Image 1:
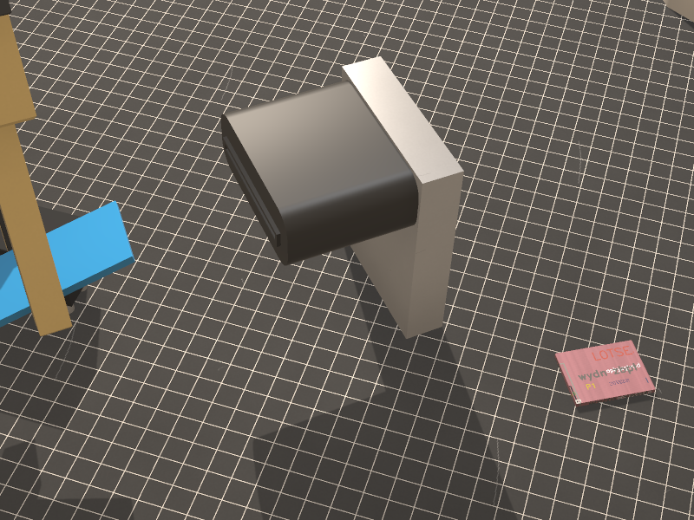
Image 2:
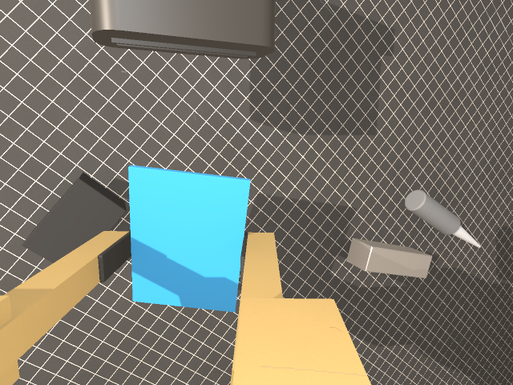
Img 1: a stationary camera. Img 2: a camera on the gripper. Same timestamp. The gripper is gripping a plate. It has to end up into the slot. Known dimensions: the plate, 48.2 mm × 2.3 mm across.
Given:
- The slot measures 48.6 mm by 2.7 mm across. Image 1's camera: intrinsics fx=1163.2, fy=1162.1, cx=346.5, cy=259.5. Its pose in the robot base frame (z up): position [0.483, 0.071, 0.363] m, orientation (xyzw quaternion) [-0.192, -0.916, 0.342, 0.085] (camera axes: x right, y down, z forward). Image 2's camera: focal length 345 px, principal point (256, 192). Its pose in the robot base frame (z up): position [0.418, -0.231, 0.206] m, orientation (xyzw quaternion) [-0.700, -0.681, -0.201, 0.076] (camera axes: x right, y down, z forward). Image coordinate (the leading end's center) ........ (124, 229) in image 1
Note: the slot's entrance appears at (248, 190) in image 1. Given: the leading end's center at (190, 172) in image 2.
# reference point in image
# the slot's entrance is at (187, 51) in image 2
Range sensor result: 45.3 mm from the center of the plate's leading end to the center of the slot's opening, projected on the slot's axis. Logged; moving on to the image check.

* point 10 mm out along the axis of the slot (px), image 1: (222, 198)
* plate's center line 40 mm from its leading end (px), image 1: (17, 281)
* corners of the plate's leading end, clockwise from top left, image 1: (115, 200), (118, 205), (135, 261), (132, 256)
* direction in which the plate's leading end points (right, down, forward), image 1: [0.89, -0.44, 0.08]
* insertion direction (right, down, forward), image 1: [0.91, -0.29, 0.29]
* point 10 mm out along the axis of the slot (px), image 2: (188, 79)
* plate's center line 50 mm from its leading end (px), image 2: (185, 275)
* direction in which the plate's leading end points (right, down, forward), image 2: [0.12, -0.91, -0.40]
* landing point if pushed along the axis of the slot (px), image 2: (186, 52)
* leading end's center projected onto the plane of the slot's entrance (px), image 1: (249, 192)
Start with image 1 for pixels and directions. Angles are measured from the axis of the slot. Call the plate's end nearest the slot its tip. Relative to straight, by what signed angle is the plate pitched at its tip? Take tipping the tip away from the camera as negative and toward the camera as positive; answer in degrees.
+11°
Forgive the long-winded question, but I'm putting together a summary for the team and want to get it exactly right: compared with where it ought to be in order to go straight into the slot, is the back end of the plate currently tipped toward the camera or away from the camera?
Away
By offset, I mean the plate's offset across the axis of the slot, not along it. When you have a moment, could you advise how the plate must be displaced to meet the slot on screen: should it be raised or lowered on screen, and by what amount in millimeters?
Raised, 0.8 mm
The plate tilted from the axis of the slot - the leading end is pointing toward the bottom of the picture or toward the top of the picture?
up
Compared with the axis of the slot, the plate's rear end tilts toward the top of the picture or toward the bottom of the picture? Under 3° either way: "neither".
down
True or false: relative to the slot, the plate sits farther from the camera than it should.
True
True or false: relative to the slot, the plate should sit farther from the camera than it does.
False
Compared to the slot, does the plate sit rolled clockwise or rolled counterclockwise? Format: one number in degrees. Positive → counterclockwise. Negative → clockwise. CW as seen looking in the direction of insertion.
23
